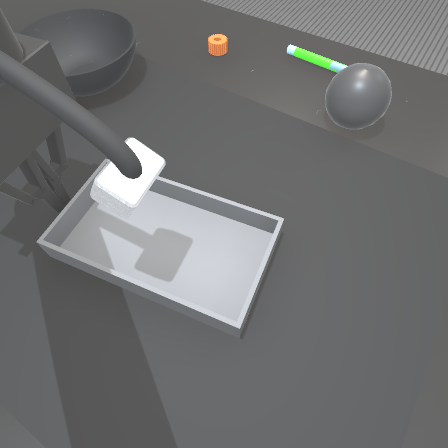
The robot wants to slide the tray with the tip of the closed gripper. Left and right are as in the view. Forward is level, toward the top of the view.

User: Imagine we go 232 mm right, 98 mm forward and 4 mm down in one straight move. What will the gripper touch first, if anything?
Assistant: The tray
